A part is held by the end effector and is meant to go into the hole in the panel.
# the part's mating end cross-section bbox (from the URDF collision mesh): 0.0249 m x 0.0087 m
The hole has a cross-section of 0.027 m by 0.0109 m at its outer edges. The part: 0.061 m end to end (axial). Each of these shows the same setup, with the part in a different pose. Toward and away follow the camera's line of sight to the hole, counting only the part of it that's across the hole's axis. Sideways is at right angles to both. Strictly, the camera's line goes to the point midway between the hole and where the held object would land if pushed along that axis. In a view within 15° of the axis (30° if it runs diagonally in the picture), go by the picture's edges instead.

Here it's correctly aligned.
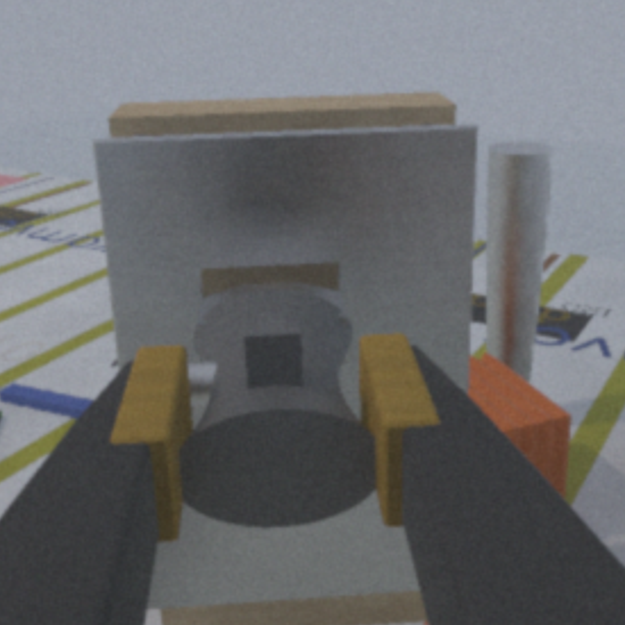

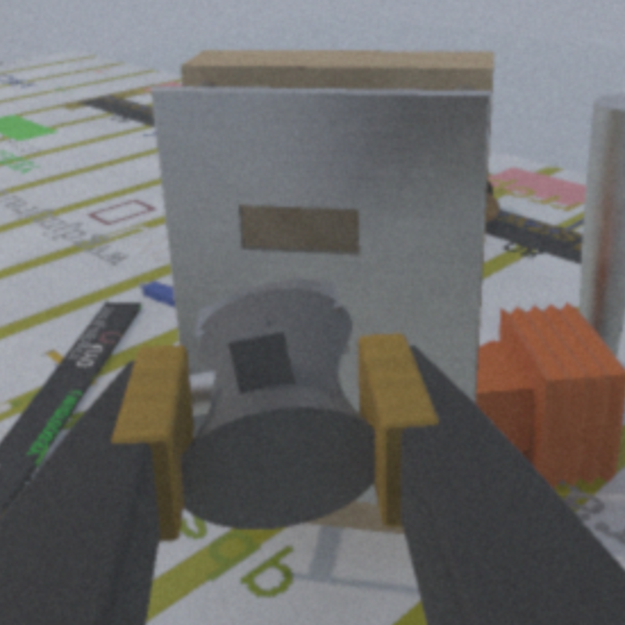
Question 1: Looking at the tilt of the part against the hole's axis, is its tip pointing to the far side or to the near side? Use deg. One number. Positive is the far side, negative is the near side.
12
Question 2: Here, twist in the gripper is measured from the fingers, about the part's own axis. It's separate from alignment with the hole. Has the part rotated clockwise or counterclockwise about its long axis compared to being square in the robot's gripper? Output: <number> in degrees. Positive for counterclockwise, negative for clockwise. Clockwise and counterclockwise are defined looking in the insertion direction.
9
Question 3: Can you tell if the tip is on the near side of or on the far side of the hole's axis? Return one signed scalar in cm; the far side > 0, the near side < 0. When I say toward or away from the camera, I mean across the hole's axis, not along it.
0.2
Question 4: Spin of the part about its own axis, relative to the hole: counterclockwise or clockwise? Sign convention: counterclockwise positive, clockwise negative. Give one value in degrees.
9
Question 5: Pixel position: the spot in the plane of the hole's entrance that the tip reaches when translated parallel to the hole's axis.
(298, 240)

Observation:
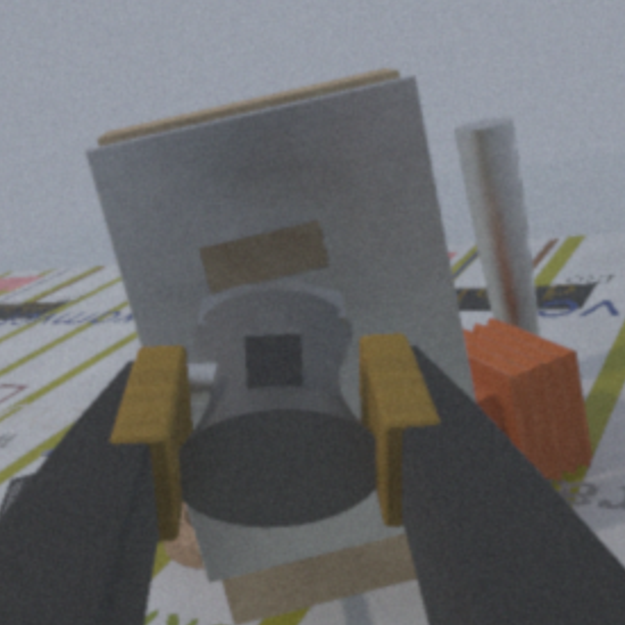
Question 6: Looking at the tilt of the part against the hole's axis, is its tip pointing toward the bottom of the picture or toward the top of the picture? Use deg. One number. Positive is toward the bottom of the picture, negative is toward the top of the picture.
-6
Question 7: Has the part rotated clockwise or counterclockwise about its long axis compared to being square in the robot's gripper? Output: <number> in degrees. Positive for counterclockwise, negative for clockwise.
0
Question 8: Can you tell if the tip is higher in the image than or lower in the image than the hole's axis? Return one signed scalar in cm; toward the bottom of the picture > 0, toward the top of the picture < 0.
0.2
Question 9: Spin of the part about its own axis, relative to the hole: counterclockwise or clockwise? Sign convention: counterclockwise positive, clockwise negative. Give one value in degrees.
-10
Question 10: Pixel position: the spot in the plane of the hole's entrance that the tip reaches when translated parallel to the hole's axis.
(266, 266)

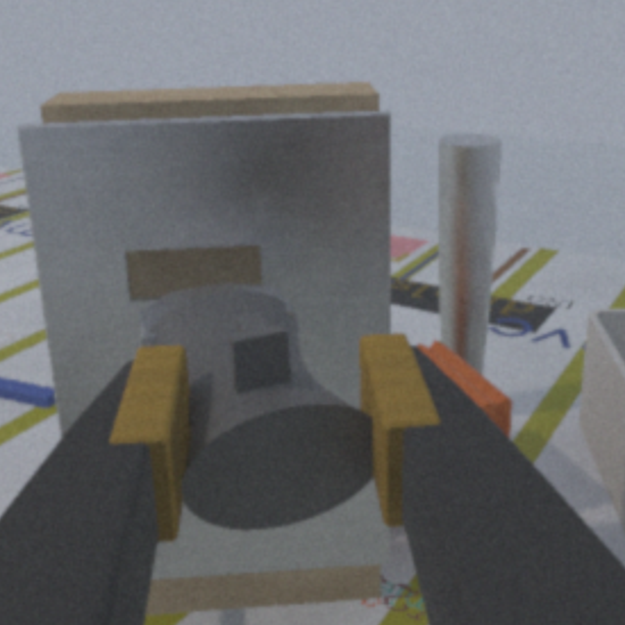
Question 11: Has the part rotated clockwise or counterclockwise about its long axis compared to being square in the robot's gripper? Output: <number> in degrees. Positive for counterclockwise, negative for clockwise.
2
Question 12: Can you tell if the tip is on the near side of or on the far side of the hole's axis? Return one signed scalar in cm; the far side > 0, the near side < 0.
0.1
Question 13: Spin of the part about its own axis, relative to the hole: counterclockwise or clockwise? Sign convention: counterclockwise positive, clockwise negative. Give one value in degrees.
2
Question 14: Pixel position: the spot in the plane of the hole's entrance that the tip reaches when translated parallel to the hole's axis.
(201, 279)

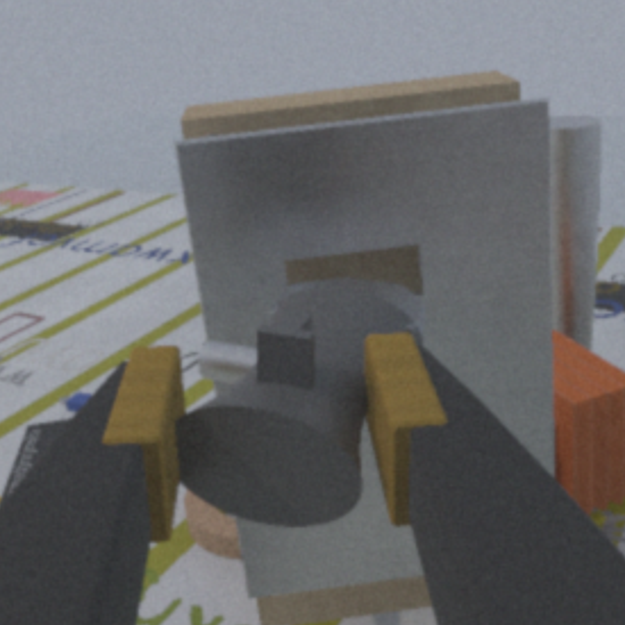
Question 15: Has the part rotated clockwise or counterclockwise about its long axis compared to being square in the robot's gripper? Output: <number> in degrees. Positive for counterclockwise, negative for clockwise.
-2
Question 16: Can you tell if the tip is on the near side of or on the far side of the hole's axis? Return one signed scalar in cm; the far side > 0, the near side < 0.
0.1
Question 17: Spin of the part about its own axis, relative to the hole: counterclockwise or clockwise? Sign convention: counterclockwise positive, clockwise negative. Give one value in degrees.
-7
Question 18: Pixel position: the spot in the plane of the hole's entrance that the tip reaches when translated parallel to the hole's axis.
(369, 279)

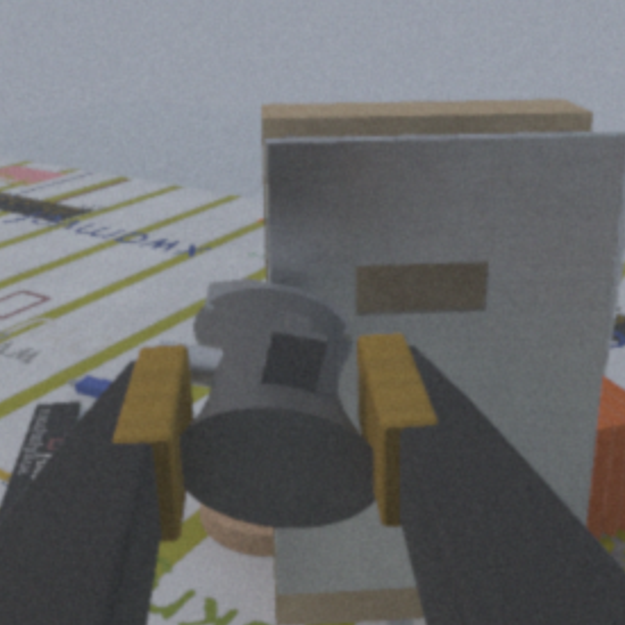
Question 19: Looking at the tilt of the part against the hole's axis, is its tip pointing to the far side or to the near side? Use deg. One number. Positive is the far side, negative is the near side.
0
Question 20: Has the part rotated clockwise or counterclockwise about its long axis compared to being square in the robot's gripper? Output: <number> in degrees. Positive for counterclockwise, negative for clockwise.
-14
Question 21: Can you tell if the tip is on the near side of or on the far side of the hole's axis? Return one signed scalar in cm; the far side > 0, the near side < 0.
-1.0
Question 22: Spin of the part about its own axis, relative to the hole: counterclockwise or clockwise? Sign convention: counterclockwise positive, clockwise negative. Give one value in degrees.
-13
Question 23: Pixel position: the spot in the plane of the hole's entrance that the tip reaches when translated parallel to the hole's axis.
(271, 284)

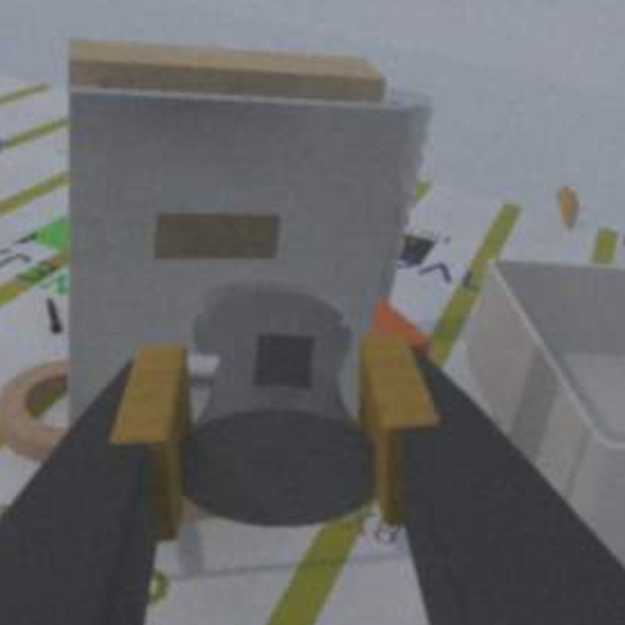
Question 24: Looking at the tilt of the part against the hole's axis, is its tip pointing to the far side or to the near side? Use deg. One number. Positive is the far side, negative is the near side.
11
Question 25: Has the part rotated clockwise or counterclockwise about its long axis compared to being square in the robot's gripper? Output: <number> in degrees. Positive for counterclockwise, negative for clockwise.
-7
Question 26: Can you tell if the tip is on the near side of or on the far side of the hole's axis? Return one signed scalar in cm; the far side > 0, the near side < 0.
0.3
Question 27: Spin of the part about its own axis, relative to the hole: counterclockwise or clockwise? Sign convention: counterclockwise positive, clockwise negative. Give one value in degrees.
0
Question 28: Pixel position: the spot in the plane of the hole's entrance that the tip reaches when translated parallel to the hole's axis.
(250, 236)

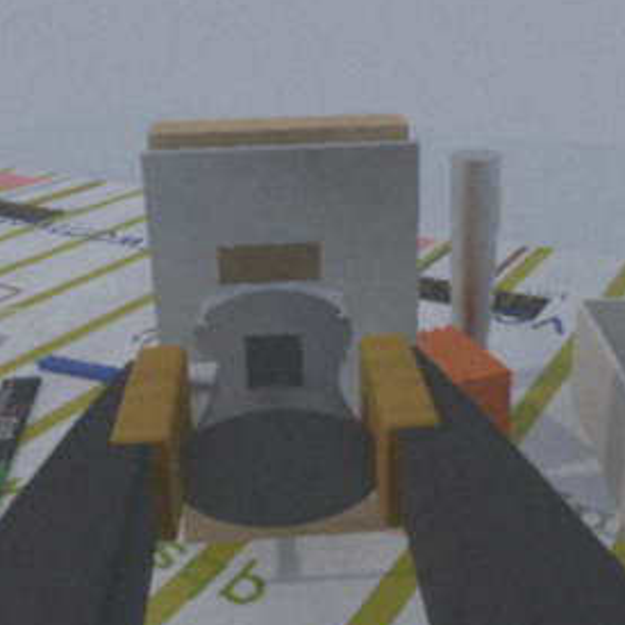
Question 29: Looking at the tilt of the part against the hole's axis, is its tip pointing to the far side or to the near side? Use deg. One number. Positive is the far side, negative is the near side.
0
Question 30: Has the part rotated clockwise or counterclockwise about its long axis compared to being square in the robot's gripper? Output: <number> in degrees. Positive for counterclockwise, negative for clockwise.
0
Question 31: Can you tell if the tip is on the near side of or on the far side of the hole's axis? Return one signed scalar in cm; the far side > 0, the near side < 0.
-1.5
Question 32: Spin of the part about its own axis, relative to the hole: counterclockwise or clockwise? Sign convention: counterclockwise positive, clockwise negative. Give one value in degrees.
0
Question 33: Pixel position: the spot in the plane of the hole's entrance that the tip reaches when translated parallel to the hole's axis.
(267, 211)
